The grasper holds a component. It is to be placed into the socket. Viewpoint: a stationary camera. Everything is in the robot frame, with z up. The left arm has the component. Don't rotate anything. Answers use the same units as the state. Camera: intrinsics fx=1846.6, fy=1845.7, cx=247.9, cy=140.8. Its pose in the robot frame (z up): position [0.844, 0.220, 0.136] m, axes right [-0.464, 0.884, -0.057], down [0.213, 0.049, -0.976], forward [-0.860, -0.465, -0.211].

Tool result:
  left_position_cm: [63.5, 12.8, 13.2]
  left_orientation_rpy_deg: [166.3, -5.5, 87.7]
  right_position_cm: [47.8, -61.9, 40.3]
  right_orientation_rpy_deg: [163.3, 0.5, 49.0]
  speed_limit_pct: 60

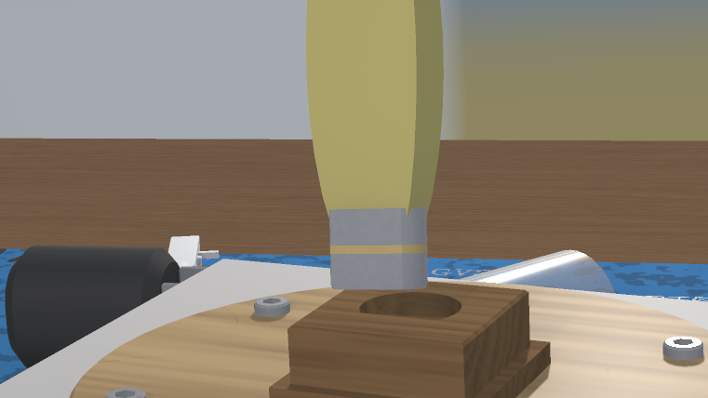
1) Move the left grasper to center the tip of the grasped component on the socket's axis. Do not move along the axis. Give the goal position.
[62.4, 12.7, 13.2]
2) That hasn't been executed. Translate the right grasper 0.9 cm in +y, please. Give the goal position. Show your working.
Now at [47.8, -61.9, 40.3]
Move by [0.0, 0.9, 0.0]
x: 47.8 + 0.0 = 47.8
y: -61.9 + 0.9 = -61.0
z: 40.3 + 0.0 = 40.3
Final answer: [47.8, -61.0, 40.3]
